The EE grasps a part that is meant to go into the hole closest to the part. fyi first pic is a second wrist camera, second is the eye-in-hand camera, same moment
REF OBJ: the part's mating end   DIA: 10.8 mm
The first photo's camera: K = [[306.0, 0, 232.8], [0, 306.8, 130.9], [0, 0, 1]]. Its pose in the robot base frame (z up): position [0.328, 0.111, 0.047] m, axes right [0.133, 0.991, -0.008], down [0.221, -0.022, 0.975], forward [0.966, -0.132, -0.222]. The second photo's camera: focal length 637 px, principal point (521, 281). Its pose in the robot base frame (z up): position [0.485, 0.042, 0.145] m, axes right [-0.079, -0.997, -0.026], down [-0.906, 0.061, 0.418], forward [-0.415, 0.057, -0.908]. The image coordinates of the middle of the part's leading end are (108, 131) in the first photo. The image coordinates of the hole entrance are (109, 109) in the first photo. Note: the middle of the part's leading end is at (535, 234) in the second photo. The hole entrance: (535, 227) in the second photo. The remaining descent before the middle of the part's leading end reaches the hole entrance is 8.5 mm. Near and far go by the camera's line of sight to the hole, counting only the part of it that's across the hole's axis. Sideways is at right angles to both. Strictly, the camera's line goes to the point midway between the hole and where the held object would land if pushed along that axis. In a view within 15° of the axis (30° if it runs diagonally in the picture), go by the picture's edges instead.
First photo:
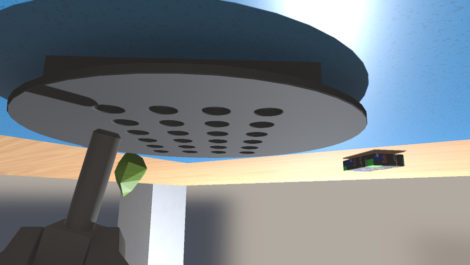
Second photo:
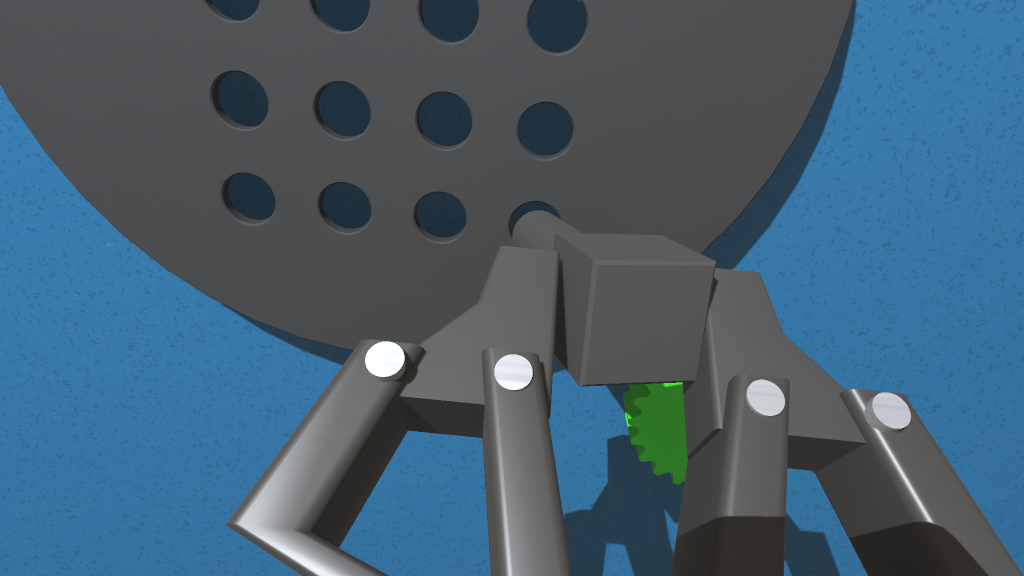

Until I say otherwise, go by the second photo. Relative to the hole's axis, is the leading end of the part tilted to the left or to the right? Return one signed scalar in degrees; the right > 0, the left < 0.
-16
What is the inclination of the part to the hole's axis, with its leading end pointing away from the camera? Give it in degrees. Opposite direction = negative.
8
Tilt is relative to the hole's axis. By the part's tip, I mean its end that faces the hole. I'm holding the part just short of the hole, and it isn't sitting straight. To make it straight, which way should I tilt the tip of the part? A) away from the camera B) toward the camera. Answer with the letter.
B
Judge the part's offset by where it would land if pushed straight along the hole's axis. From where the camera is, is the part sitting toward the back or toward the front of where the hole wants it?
front
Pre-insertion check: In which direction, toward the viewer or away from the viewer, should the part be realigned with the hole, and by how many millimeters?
Away from the viewer, 2 mm
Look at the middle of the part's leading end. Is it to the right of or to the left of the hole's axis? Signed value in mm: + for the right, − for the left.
0
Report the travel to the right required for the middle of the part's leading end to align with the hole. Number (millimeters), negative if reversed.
0
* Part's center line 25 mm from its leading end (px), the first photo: (89, 192)
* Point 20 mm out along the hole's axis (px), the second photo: (534, 262)
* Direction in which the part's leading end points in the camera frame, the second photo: [-0.24, -0.28, 0.93]
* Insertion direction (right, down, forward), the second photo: [0.03, -0.42, 0.91]
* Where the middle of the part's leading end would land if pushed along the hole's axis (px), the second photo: (535, 220)
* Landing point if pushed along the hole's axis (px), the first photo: (110, 110)
